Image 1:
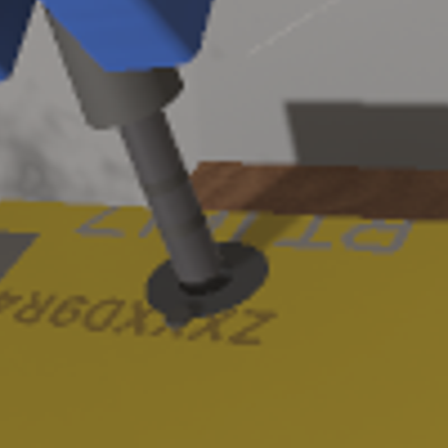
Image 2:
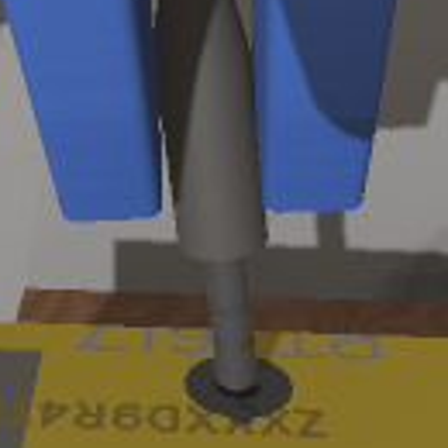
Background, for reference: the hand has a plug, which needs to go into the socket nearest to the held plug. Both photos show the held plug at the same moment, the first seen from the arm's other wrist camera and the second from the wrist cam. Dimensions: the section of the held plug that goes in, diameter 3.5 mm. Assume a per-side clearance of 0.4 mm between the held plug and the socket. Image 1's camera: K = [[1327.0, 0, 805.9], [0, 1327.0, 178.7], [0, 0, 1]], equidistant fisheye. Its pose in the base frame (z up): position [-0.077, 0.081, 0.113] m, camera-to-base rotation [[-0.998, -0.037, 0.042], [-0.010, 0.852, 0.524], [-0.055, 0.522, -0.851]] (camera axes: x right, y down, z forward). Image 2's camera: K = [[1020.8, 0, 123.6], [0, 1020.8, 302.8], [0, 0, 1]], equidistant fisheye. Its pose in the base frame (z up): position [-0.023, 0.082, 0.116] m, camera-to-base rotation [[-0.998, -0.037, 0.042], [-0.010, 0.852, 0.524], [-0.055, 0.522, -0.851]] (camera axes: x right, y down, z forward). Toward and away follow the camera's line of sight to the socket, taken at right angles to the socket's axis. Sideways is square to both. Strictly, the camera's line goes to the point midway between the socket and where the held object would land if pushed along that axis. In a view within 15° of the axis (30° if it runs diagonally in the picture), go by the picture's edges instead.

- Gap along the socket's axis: 0.3 mm
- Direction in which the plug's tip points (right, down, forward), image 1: [0.14, 0.86, 0.49]
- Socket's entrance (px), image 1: (206, 278)
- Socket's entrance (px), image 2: (238, 385)
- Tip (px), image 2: (237, 382)
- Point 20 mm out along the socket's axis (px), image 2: (256, 176)
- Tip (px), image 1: (203, 275)
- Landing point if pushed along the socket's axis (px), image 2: (237, 385)
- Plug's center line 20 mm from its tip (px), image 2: (215, 171)
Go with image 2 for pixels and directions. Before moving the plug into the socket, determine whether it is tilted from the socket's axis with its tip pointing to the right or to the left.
Right
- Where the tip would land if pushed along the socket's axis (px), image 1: (204, 279)
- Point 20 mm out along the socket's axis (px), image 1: (142, 27)
